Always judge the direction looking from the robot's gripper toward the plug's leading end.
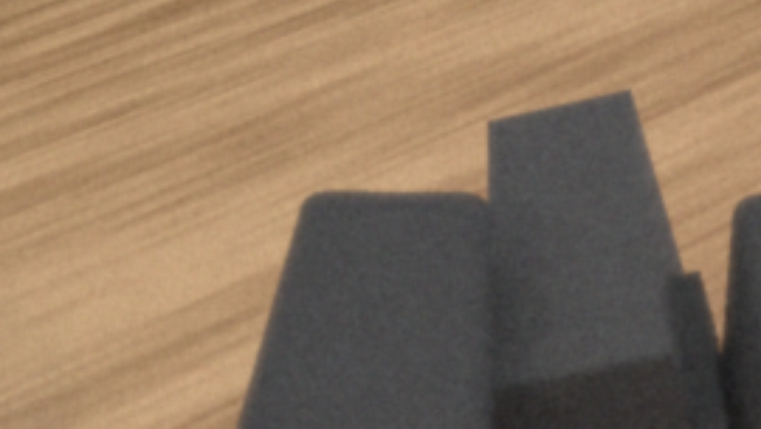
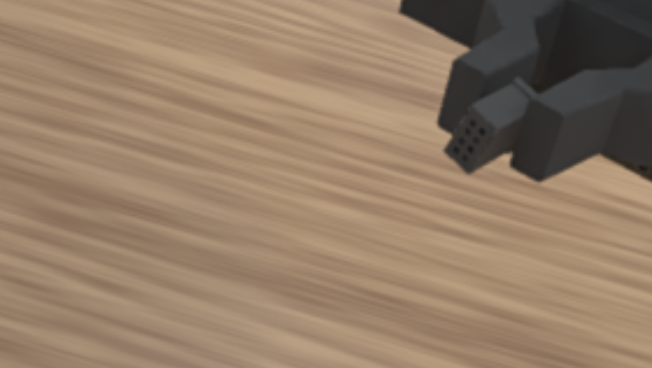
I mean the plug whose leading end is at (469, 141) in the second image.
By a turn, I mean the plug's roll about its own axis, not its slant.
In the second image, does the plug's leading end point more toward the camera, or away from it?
Toward
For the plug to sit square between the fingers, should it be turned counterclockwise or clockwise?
Clockwise
